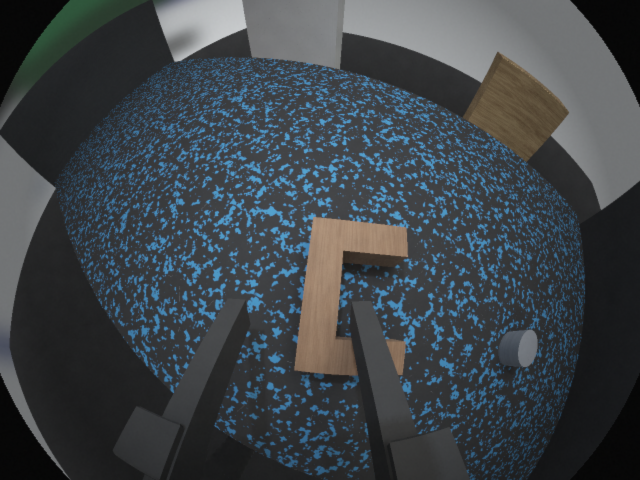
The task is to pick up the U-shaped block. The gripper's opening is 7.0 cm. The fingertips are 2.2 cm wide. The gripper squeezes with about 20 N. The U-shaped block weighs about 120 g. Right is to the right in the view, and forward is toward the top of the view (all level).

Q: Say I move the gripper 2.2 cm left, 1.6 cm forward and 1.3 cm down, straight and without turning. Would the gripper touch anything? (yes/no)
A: yes

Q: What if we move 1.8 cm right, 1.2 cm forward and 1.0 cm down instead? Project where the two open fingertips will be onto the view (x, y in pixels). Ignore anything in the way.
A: (276, 297) and (371, 297)

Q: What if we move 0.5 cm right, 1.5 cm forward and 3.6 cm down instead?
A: (266, 297) and (348, 298)

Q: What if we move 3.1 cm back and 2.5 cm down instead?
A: (256, 351) and (345, 353)

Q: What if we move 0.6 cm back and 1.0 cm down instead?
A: (251, 320) and (347, 322)

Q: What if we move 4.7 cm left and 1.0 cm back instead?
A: (190, 319) and (279, 328)

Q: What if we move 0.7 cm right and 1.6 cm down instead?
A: (263, 313) and (356, 314)

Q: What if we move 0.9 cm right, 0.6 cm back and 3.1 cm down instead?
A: (270, 321) and (356, 322)

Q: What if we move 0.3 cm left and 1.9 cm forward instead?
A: (245, 284) and (344, 286)
